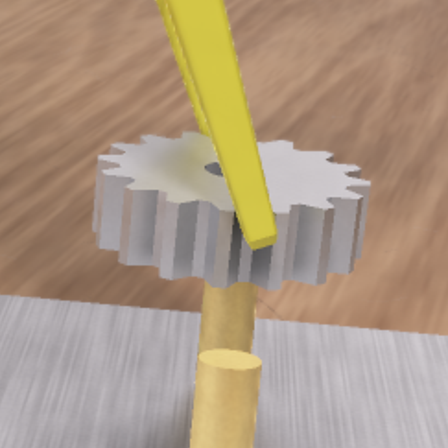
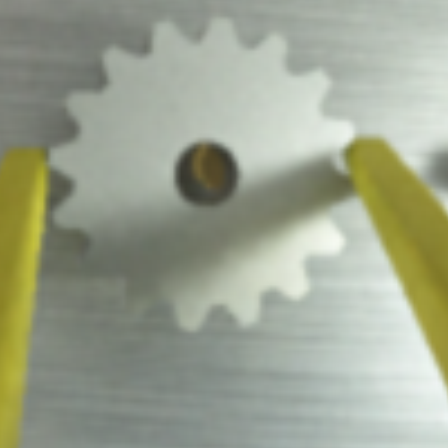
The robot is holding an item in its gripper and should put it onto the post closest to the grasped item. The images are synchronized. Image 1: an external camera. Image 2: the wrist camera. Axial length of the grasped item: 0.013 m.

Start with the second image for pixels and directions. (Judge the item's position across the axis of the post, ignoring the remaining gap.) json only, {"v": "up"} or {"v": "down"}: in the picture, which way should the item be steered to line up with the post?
{"v": "up"}

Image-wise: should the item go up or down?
Up

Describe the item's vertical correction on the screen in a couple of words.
Move it up

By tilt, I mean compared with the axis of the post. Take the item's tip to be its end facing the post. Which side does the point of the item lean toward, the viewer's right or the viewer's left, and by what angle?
The viewer's left, 5°

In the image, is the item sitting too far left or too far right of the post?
Left
